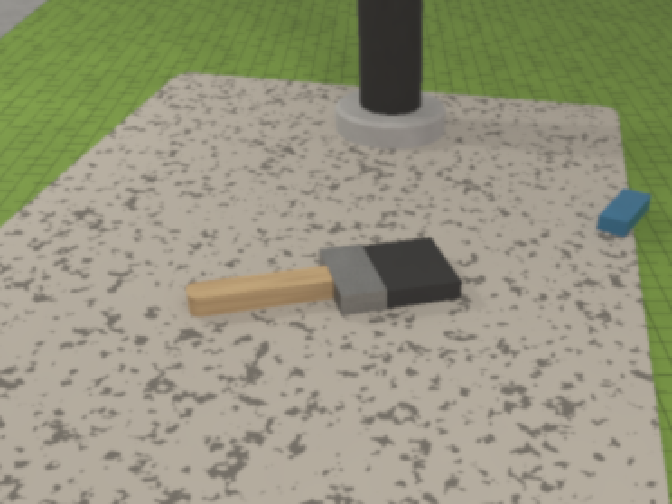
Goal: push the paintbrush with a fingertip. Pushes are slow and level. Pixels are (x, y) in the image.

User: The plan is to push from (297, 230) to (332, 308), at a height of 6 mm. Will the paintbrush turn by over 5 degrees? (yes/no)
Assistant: yes
